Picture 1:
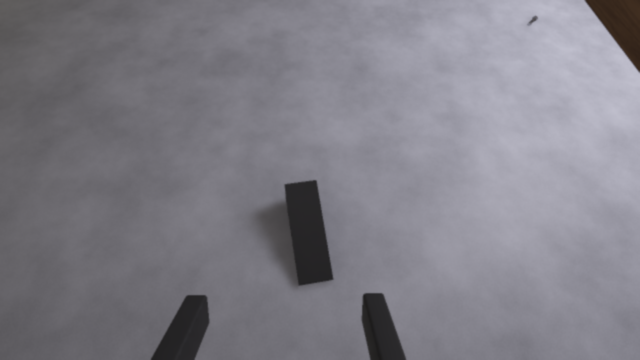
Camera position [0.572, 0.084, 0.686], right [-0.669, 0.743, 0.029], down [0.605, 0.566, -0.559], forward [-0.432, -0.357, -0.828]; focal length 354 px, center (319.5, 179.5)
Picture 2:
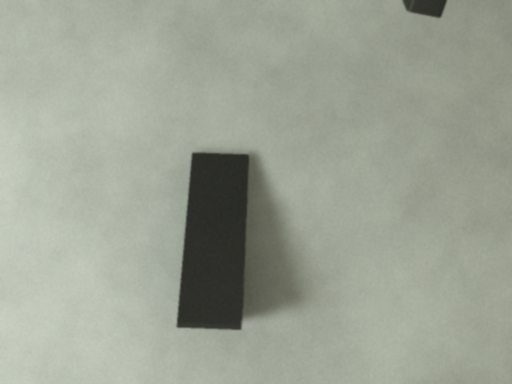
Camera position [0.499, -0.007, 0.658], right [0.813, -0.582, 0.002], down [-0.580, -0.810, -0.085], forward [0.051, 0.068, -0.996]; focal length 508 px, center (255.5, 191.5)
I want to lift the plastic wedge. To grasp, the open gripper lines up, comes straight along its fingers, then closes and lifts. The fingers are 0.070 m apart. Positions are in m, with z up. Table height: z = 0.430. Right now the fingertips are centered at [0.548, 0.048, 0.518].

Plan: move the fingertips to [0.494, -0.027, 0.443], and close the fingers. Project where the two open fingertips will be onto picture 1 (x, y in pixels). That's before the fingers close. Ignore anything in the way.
[227, 213] and [318, 213]

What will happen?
A finger hits the plastic wedge on the way in.
